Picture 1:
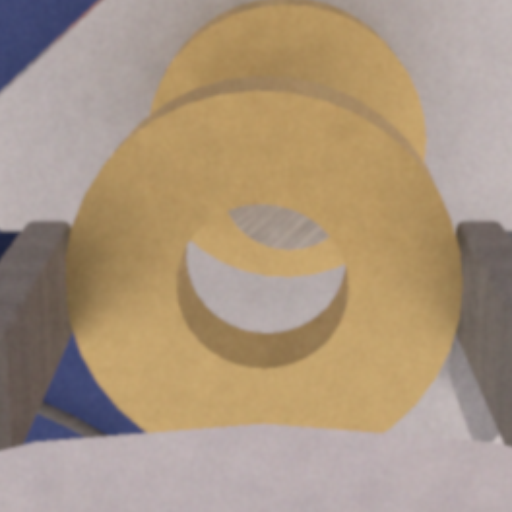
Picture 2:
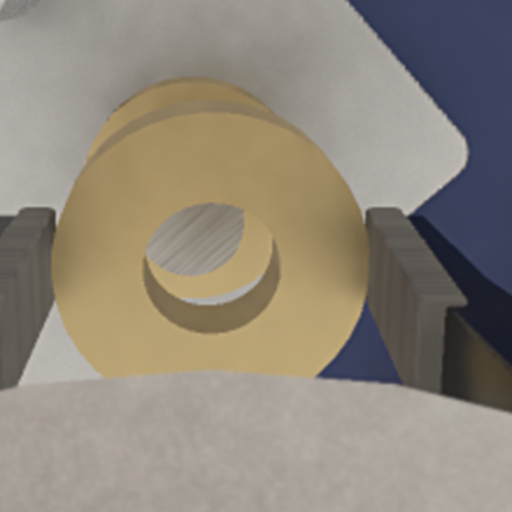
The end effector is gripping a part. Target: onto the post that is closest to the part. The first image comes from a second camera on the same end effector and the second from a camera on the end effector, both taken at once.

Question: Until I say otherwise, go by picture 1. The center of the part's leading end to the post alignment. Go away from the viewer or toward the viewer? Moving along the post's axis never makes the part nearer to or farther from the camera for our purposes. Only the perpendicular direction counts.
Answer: toward

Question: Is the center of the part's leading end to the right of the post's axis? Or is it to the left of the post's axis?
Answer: left

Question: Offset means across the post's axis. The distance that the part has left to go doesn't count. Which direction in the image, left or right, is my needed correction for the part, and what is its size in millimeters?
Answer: Right, 4.2 mm

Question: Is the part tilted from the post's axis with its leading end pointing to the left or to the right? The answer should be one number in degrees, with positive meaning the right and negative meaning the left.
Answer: 2

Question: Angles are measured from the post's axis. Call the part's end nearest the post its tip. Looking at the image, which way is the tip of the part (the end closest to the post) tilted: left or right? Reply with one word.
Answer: right

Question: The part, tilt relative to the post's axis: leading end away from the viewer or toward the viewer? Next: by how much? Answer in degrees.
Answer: 2° away
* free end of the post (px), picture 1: (289, 185)
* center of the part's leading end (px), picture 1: (265, 257)
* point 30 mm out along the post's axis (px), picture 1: (294, 245)
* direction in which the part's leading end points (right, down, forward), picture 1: [0.04, -0.21, 0.98]
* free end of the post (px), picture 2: (190, 224)
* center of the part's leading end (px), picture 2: (208, 245)
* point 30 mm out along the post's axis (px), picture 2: (186, 271)
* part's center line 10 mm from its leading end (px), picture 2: (211, 264)
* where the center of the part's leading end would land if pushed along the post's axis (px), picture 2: (209, 208)
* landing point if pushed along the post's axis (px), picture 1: (265, 205)

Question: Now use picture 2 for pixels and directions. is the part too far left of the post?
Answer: no

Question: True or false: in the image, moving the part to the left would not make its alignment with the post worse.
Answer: True

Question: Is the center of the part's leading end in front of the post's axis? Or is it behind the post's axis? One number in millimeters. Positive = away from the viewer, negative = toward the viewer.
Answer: -3.7

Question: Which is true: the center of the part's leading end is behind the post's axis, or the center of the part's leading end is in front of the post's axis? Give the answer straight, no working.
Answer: in front
